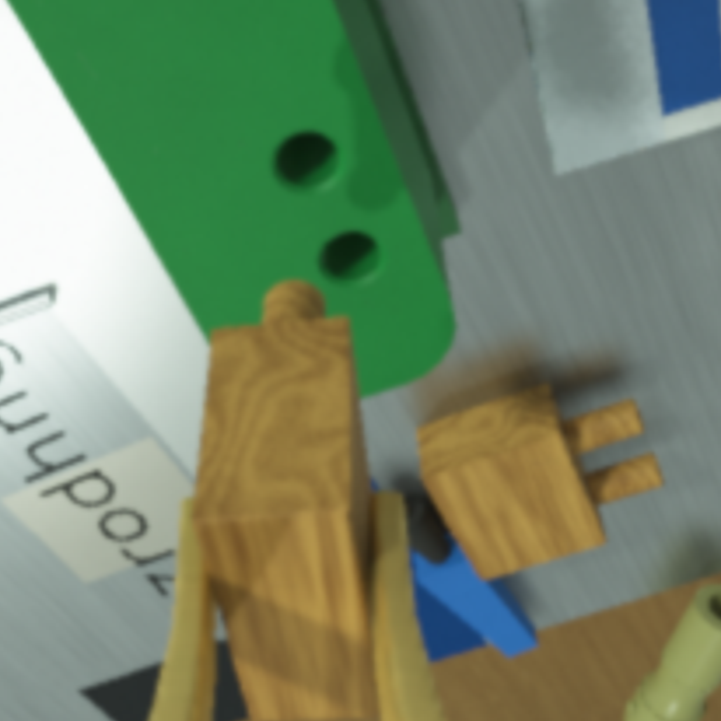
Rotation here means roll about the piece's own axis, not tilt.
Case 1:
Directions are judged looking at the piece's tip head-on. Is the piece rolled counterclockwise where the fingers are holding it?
No
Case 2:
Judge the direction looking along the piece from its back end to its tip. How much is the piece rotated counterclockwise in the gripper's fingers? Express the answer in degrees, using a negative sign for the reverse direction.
7.0
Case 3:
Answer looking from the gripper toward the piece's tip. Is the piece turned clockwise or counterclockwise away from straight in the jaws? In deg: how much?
Counterclockwise, 7.0 deg
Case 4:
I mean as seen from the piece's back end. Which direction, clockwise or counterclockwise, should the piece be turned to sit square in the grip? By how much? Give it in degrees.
Clockwise, 7.0 deg
